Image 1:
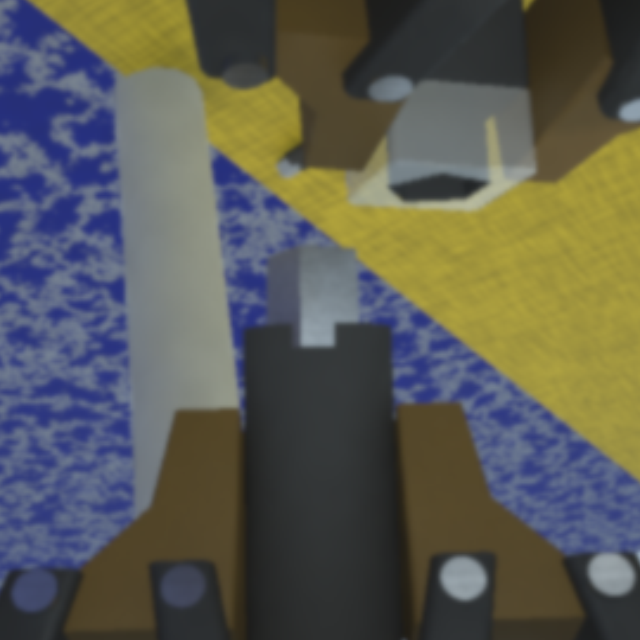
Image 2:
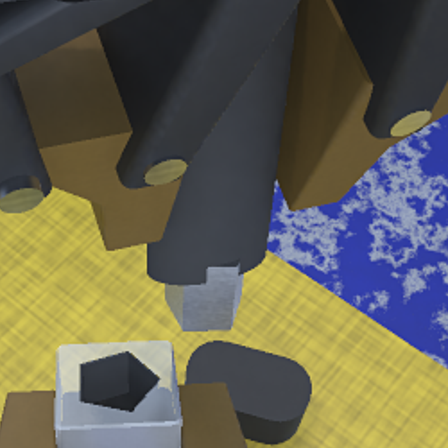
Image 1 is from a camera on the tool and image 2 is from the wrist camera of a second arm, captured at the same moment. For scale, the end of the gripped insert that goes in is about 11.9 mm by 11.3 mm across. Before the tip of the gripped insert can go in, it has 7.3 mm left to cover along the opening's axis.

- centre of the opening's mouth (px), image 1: (437,189)
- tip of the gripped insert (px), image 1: (315,255)
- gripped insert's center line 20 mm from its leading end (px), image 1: (319,413)
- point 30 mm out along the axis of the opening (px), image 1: (450,430)
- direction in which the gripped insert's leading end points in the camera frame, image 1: [-0.02, -0.98, 0.20]
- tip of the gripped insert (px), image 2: (203,310)
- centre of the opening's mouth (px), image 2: (116,380)
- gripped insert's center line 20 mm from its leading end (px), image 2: (211,201)
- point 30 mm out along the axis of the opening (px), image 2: (109,219)
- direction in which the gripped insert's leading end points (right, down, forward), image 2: [0.02, 0.74, 0.67]
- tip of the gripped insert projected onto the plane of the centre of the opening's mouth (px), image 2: (201,344)
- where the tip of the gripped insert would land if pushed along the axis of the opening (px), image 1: (314,199)
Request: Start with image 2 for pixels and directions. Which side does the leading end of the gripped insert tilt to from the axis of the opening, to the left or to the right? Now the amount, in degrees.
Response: left, 0.4 deg
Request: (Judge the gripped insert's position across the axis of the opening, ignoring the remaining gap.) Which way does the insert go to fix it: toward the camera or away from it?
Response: Toward the camera, 8 mm.
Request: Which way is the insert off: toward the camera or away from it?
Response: Away from the camera, 8 mm.
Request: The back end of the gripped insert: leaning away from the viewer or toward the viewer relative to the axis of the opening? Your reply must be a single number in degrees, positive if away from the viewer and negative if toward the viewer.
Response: -0.2
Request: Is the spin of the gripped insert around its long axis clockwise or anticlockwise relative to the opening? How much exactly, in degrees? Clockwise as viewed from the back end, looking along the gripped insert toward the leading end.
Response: anticlockwise, 16.0 deg
